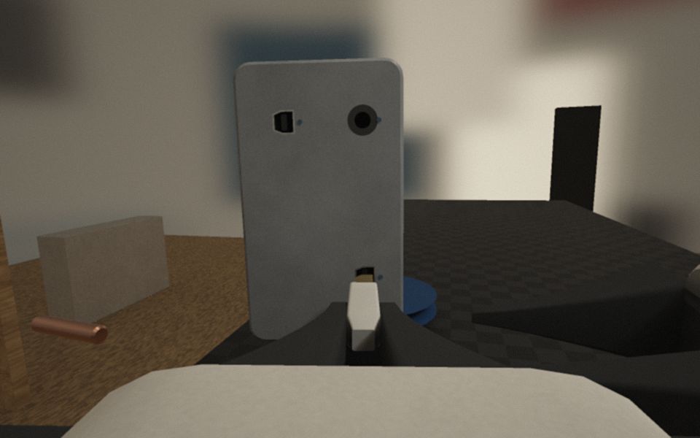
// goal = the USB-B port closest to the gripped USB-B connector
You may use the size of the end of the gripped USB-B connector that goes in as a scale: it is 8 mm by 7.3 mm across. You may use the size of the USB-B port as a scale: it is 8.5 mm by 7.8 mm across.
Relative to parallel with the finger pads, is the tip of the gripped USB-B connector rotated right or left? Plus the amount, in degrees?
0 deg
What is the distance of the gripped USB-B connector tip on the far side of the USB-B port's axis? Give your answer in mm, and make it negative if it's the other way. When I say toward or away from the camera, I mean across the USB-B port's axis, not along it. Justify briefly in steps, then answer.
Tip at (363, 284), USB-B port at (365, 276)
Gap along the axis ≈ 12.1 mm
Pushed straight in, it lands at (363, 275)
Its miss has a component of 1.7 px closer to the camera
Scale that way ≈ 2.22 px/mm
Offset = 1.7 / 2.22 = 0.8 mm
Answer: -0.8
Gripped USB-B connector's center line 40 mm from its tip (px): (363, 327)
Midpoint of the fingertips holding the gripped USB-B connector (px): (363, 308)
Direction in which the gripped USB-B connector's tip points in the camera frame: [0.03, -0.16, 0.99]
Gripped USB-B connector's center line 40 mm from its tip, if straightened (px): (363, 327)
